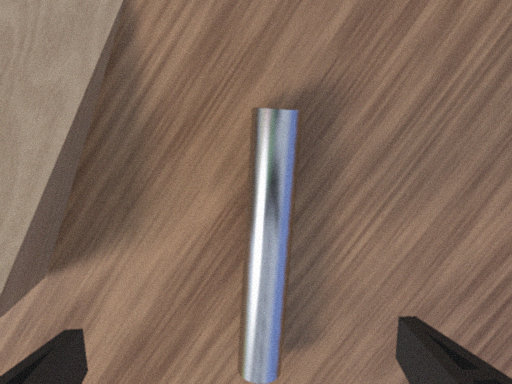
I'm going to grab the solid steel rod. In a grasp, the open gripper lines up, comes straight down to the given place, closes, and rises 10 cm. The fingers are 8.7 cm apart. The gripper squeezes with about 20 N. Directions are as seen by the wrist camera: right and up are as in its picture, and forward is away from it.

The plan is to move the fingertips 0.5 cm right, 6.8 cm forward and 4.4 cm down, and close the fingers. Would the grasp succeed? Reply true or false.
false

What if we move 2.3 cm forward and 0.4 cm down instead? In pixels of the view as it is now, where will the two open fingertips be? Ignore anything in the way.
[115, 334] and [373, 324]

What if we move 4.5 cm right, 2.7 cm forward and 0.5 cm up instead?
[251, 303] and [498, 294]

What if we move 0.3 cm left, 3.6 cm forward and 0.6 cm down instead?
[121, 327] and [355, 318]

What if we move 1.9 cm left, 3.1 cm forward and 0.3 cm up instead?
[69, 306] and [313, 297]

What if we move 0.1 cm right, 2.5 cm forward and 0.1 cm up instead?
[119, 318] and [373, 308]
